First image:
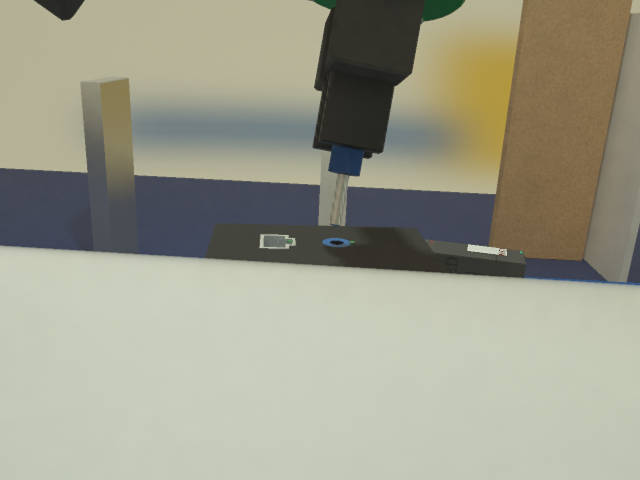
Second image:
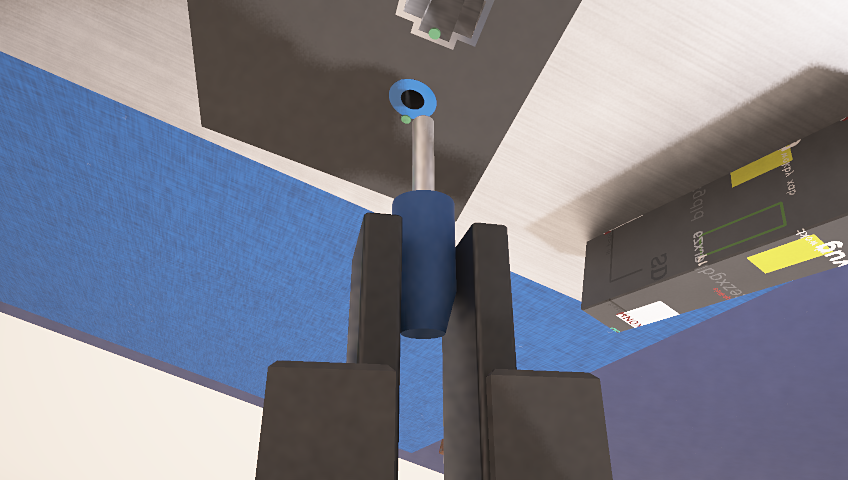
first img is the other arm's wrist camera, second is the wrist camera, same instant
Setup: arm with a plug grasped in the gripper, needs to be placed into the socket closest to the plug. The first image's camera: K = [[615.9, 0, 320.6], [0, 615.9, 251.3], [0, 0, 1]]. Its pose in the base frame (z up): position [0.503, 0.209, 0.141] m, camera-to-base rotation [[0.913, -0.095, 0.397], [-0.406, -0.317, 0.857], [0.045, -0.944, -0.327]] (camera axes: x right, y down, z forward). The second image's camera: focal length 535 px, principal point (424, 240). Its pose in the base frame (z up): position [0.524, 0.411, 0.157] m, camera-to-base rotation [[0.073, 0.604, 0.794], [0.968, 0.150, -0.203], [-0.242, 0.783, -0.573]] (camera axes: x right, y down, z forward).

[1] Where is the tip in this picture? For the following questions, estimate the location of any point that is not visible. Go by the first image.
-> (334, 226)

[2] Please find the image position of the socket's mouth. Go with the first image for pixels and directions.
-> (336, 242)

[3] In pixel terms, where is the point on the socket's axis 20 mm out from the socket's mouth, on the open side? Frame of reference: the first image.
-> (339, 184)

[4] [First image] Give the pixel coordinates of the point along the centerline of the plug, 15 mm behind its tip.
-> (342, 182)

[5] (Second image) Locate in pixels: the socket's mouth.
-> (412, 99)

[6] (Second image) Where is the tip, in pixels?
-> (423, 119)

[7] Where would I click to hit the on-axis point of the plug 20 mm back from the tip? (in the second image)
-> (423, 215)

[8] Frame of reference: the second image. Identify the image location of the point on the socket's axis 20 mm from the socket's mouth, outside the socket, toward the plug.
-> (383, 173)

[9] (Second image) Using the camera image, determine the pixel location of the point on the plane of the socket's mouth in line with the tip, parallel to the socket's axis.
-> (429, 103)

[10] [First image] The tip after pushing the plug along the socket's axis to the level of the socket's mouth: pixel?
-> (333, 239)

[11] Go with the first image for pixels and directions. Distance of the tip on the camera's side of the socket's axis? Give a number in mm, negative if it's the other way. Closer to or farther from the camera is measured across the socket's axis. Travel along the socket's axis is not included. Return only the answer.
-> -3

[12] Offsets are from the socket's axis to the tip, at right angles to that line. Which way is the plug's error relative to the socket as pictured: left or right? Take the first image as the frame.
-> Left

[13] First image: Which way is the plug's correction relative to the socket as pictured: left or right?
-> Right

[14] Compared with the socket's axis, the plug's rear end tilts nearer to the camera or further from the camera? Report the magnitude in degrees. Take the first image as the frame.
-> 18° further

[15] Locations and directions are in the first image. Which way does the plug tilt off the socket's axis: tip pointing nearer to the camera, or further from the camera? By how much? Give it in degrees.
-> 18° nearer

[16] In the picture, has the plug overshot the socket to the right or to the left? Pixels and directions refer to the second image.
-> It has overshot to the right.

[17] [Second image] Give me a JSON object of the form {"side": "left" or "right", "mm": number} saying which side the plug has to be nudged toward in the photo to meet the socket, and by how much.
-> {"side": "left", "mm": 3}
